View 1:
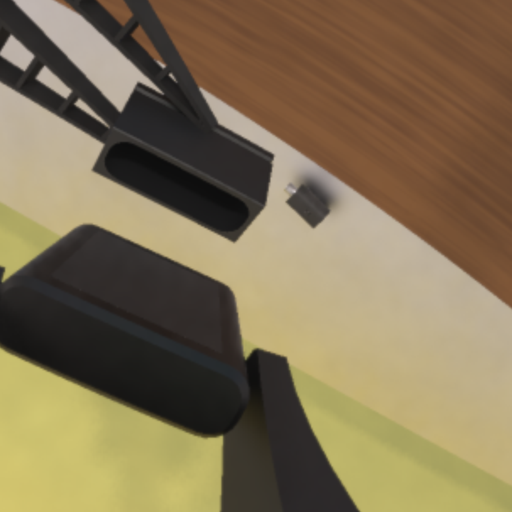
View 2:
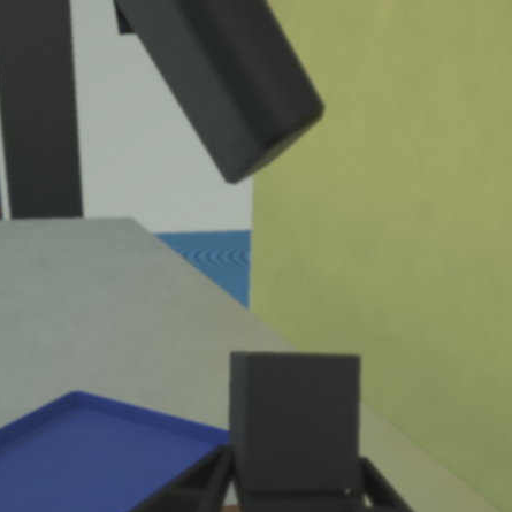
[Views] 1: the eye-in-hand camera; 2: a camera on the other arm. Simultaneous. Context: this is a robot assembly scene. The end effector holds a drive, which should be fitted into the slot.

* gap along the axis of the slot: 36.3 mm
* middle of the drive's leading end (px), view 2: x=272, y=156

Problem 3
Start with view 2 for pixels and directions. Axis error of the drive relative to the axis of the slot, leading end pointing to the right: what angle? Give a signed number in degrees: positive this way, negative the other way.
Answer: 32

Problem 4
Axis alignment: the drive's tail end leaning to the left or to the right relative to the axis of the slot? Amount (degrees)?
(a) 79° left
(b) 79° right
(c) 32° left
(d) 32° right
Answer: c

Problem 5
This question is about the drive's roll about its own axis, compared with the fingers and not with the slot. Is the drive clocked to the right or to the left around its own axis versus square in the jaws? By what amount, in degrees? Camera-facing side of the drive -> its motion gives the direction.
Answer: left, 3°
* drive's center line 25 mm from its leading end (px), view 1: x=137, y=307
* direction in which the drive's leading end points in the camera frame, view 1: [0.01, -0.26, 0.97]
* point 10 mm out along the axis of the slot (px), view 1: x=168, y=211
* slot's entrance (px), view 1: x=177, y=188
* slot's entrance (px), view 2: x=283, y=352
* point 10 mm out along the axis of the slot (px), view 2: x=284, y=298

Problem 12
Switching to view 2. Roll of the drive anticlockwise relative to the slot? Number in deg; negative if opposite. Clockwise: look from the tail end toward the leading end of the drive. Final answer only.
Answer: 6

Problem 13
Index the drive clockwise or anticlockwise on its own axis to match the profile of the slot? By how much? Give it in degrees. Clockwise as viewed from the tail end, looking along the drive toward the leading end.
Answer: clockwise, 6°
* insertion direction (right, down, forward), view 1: [0.18, -0.74, 0.65]
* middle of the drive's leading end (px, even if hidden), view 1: x=149, y=278

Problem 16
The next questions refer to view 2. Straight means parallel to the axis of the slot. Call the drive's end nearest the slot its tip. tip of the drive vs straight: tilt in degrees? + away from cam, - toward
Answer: +14°

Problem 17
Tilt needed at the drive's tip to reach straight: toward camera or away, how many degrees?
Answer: Toward, 14°
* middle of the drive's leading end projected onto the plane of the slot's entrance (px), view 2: x=268, y=351
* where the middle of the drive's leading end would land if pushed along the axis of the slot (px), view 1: x=181, y=181
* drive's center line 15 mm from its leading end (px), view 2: x=229, y=82
